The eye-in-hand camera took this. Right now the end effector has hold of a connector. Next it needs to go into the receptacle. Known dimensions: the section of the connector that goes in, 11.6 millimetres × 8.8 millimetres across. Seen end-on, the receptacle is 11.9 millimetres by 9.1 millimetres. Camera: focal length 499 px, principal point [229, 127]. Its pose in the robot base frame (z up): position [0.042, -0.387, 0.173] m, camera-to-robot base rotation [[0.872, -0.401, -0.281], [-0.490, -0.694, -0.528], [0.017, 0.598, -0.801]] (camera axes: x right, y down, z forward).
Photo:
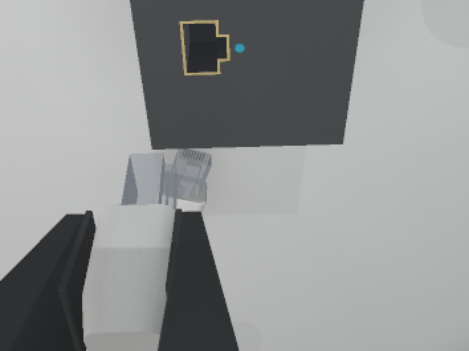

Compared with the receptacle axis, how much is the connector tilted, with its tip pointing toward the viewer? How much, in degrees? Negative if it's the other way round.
5
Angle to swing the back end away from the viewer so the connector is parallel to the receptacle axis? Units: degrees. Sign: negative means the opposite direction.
-5
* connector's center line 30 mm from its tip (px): [133, 310]
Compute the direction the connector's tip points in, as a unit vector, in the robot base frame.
[0.03, 0.08, -1.00]
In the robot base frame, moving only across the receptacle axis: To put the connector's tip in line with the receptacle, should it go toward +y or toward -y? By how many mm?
+y, 10.4 mm
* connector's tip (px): [150, 172]
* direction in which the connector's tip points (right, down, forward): [-0.03, -0.67, 0.74]
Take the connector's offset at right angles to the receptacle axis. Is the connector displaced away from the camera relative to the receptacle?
Yes
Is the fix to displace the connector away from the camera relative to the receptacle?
No
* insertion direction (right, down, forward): [-0.02, -0.60, 0.80]
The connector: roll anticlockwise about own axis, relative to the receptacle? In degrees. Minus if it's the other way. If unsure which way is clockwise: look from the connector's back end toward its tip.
0
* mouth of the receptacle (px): [200, 48]
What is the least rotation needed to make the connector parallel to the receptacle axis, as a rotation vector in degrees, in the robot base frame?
[-5, 2, 0]
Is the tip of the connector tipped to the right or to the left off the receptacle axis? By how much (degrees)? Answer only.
left, 2 deg
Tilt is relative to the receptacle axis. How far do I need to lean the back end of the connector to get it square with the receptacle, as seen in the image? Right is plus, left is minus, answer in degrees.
-2°
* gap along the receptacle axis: 20.1 mm
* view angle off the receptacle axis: 28 deg
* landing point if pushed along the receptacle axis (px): [159, 115]
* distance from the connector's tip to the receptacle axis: 20.5 mm
